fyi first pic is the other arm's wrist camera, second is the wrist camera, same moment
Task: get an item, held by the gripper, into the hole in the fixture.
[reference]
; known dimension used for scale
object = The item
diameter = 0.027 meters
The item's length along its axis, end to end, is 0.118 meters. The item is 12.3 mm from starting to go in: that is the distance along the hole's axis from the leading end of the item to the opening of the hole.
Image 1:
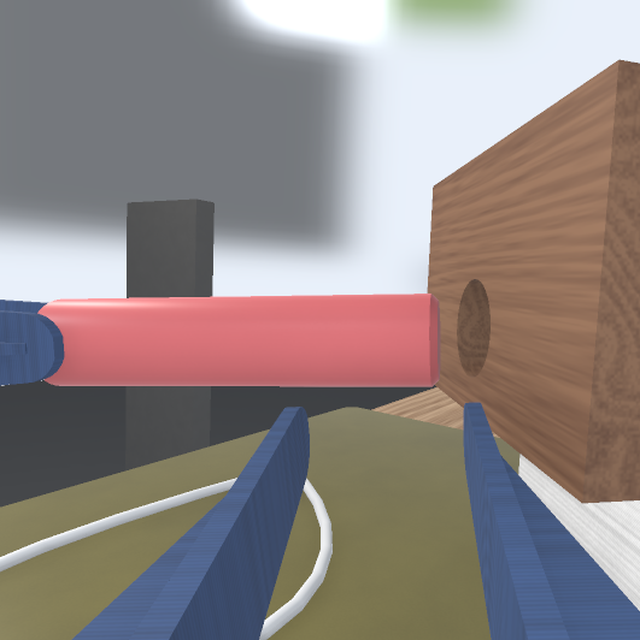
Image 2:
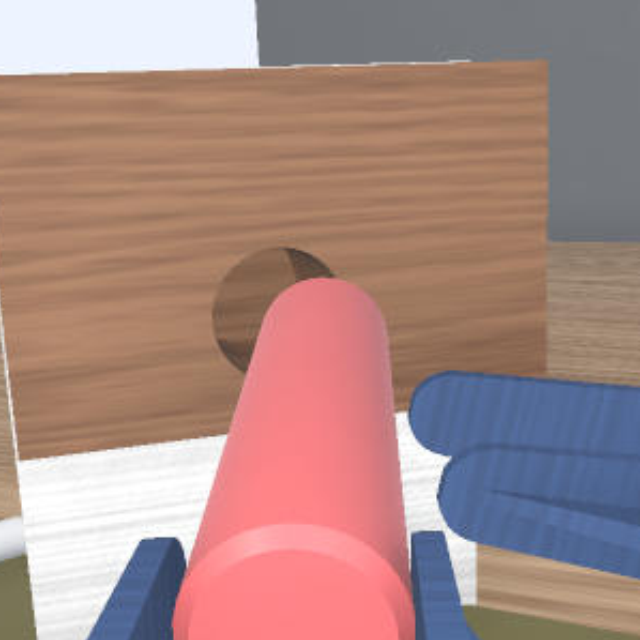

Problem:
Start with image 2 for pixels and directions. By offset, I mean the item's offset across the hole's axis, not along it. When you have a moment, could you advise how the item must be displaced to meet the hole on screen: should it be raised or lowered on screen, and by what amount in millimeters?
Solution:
Raised, 3 mm
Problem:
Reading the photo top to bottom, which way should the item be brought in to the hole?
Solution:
Toward the top
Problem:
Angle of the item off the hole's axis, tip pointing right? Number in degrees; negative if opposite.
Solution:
18
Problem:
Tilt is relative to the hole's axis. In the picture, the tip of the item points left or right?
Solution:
right
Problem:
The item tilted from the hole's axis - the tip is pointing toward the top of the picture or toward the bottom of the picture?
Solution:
Up
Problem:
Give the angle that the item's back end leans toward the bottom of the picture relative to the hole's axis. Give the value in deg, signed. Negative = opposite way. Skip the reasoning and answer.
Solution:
5
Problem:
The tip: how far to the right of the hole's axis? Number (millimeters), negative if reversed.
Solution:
7
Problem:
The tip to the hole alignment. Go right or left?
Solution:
Left
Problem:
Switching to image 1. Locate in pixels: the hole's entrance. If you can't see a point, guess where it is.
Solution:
[472, 328]
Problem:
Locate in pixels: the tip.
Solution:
[439, 339]
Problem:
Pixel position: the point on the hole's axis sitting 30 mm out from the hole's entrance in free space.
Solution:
[375, 325]
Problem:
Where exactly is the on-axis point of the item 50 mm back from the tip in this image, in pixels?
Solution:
[271, 341]
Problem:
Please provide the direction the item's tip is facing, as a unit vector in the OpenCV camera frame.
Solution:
[1.00, -0.01, -0.09]
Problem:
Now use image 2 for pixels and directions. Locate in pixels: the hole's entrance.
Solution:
[279, 315]
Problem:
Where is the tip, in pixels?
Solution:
[324, 336]
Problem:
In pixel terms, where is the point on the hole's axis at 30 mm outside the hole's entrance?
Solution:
[316, 342]
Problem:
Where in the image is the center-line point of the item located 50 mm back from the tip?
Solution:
[316, 420]
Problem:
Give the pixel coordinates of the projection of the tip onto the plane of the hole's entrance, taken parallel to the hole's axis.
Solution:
[309, 326]
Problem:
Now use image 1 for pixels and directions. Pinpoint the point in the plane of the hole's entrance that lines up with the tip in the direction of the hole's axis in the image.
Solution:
[479, 341]
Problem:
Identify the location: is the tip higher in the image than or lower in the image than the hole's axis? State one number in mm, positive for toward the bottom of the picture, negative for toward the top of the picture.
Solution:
4
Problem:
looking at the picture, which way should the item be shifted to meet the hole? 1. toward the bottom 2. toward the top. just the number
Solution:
2
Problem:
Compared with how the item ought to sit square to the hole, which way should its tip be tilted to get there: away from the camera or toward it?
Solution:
Away from the camera
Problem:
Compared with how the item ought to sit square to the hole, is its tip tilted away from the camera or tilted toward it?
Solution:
Toward it
